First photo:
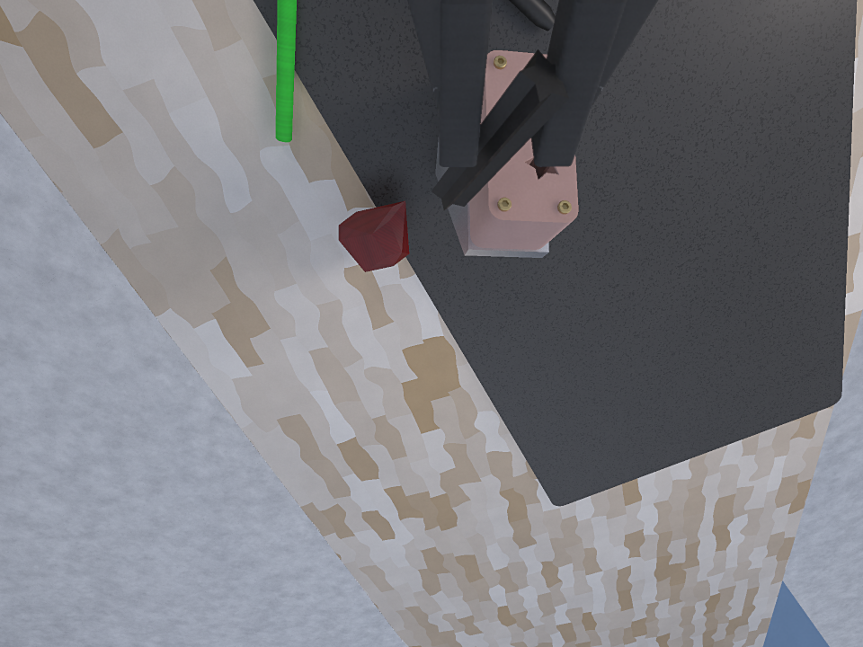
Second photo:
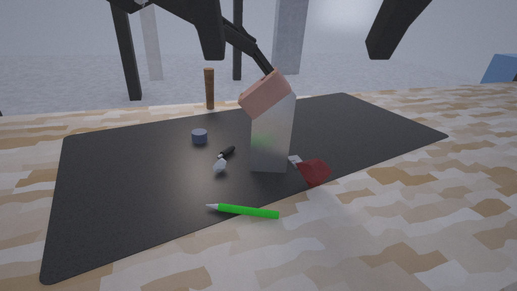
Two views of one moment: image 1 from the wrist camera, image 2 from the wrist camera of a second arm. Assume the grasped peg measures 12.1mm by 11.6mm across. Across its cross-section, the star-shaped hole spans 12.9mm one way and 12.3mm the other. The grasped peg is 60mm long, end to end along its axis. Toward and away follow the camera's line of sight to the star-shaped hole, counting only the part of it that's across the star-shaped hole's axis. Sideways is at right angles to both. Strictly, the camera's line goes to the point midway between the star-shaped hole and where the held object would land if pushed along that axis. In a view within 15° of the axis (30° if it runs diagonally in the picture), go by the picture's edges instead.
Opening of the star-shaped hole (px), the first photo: (543, 162)
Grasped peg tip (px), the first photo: (449, 194)
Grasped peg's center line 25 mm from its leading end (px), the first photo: (479, 158)
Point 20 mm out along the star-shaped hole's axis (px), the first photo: (565, 132)
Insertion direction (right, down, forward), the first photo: [-0.13, 0.15, 0.98]
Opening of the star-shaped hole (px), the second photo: (263, 78)
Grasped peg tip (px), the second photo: (270, 72)
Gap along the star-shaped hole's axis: 7.7 mm
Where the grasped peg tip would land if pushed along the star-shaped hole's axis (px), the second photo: (274, 77)
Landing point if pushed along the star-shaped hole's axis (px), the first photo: (445, 203)

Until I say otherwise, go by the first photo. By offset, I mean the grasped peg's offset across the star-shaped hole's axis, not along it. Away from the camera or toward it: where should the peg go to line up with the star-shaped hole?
Away from it

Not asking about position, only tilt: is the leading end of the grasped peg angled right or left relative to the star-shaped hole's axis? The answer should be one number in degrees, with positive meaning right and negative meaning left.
-9

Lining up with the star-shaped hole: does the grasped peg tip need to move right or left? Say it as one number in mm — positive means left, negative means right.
-22.5

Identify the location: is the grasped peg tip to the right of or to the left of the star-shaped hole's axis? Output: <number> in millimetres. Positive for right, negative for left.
-22.5
